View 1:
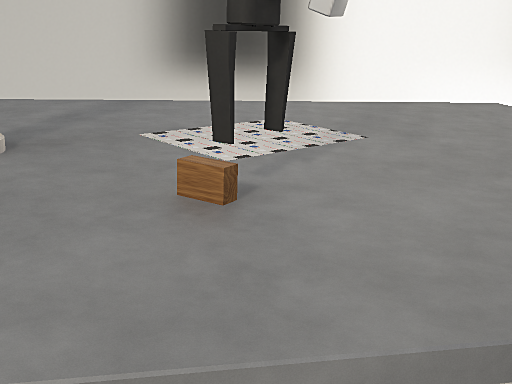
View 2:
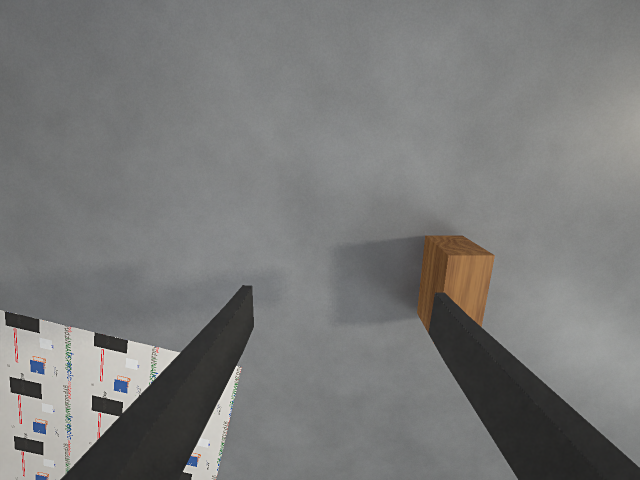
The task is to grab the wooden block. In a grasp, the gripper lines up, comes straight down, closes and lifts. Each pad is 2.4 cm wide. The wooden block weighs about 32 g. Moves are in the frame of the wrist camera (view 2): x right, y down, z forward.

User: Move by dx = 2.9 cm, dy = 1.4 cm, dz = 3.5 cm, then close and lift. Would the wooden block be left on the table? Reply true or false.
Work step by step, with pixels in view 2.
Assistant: Open fingertips: (311, 315) and (455, 321)
Their height above the table: 2.4 cm
Way in: a finger hits the wooden block at (469, 316).
Answer: true

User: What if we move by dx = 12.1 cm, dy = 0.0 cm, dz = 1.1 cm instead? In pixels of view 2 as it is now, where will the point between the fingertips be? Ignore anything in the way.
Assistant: (563, 304)

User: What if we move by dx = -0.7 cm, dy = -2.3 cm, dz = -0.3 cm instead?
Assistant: (327, 264)

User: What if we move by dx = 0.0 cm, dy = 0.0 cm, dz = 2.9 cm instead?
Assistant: (338, 298)

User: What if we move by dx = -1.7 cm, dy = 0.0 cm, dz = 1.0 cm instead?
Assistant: (308, 305)
